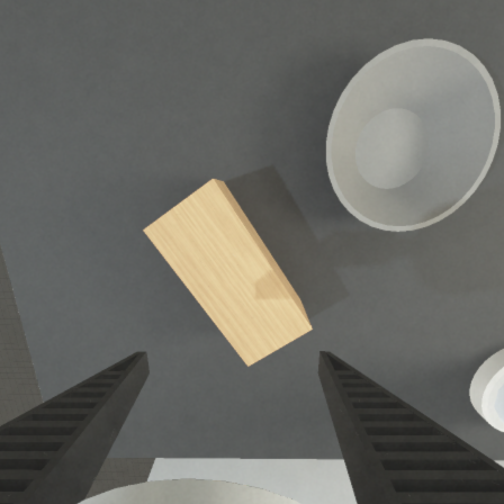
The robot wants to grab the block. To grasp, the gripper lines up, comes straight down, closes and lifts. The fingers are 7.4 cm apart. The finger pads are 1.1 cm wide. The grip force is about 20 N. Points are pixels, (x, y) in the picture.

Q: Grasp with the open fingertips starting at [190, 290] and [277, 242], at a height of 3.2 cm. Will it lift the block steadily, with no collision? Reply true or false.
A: true
